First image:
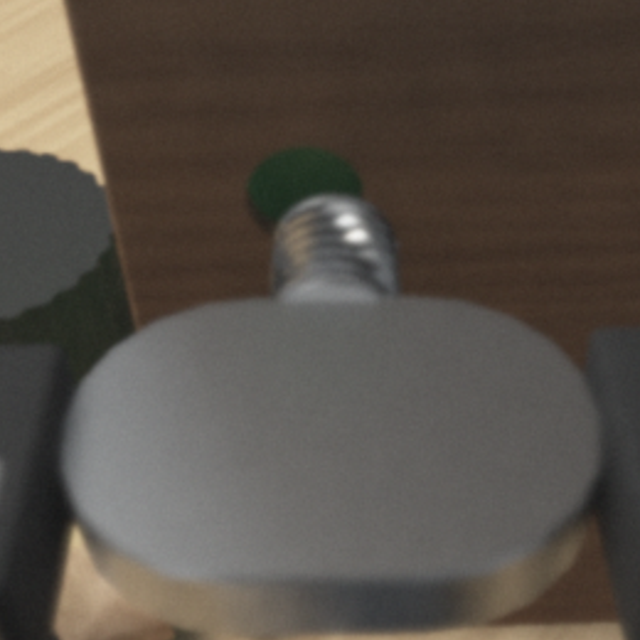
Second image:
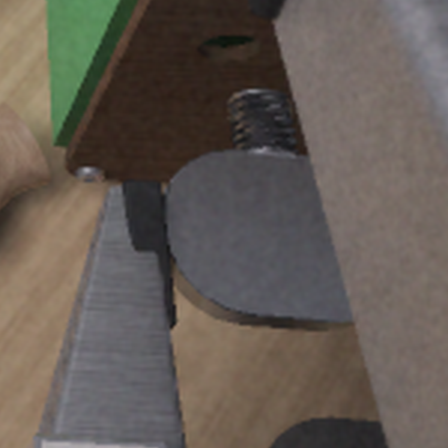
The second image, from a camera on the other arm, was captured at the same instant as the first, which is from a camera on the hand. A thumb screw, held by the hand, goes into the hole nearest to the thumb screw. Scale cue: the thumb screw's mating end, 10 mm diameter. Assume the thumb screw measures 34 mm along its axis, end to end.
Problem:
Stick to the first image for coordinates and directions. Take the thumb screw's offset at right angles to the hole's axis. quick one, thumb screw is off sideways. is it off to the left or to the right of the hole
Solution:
to the right
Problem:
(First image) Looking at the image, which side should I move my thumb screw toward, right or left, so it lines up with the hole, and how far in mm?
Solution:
Left, 3 mm
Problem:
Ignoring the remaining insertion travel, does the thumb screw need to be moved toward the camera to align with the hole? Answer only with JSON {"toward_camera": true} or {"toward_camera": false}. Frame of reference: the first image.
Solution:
{"toward_camera": false}
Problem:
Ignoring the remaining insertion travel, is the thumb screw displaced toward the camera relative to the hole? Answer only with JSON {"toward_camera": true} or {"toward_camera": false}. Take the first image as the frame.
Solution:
{"toward_camera": true}
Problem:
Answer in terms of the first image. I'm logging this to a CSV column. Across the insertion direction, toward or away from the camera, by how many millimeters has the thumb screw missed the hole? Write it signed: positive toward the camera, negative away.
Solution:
3
